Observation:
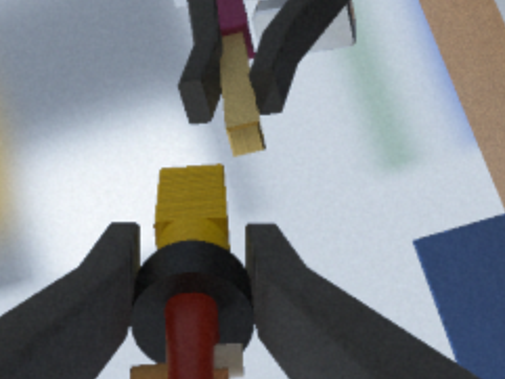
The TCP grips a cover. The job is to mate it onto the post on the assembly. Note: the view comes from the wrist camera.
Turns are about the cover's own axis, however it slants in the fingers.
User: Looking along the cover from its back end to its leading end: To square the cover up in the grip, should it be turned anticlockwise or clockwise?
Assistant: clockwise
